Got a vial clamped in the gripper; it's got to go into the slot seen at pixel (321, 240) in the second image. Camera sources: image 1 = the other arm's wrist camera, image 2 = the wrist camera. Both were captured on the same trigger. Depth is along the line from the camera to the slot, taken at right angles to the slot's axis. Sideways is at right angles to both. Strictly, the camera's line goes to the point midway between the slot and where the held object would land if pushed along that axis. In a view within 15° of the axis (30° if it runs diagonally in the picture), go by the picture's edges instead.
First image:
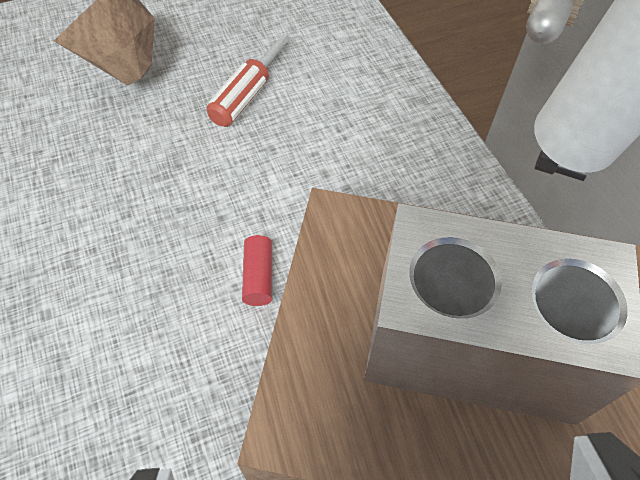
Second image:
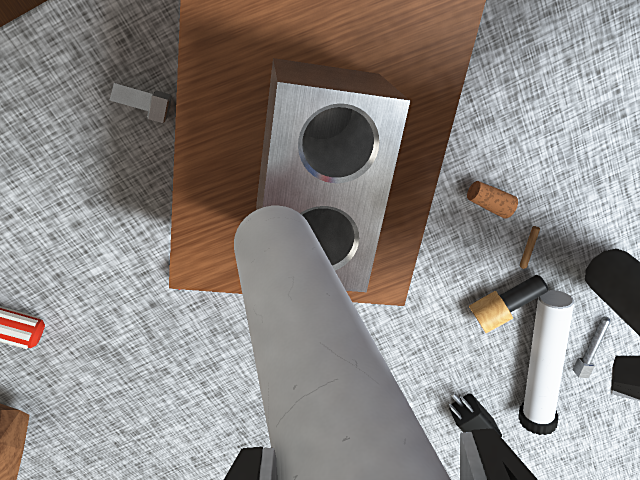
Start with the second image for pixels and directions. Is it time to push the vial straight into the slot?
No. Tilt the vial's rear end 7 degrees left and 3 degrees away from the camera, pivoting on its tip. Move the vial 19.5 mm right and 31.8 mm away from the camera. Then push it straight in.
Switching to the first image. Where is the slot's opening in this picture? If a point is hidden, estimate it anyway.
[455, 276]
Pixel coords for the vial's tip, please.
[575, 137]
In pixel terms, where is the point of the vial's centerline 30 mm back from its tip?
[625, 75]
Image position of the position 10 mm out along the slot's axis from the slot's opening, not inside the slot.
[461, 263]
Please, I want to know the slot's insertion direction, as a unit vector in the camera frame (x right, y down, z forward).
[-0.01, 0.52, 0.85]
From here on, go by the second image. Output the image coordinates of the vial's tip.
[273, 242]
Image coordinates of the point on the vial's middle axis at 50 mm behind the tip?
[299, 313]
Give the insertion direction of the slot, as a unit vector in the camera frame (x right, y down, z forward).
[-0.11, -0.45, 0.89]
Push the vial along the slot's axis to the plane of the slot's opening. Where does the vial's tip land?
[269, 185]
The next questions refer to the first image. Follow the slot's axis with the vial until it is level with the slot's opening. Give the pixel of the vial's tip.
[522, 229]
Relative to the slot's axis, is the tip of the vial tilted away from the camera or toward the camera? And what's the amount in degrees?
Away, 4 degrees
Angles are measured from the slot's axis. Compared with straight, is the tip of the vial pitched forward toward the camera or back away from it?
The tip is pitched back away from the camera.
